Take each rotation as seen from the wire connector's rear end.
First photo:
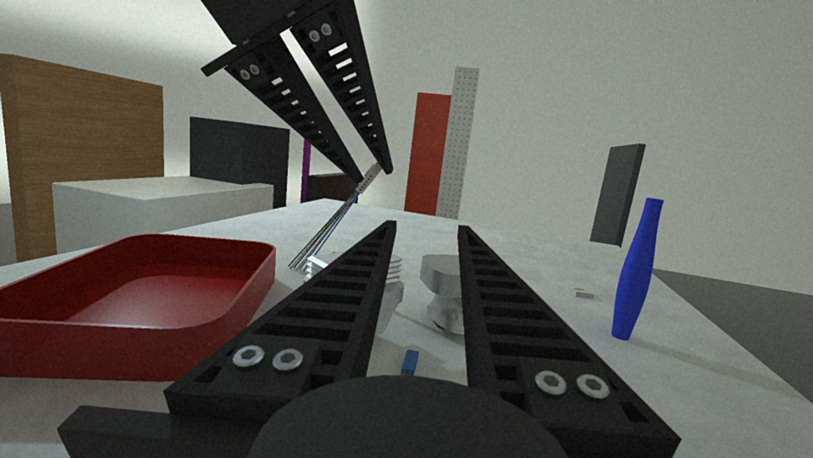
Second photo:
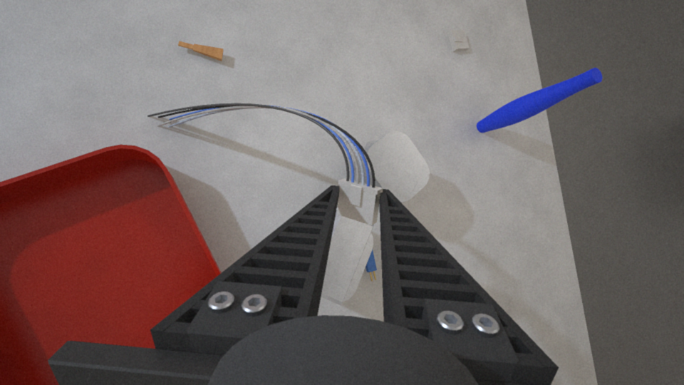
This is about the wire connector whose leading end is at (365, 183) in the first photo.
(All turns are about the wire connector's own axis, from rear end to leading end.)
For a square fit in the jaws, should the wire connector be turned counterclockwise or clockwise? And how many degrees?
Counterclockwise, 28°

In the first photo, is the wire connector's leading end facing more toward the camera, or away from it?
Toward
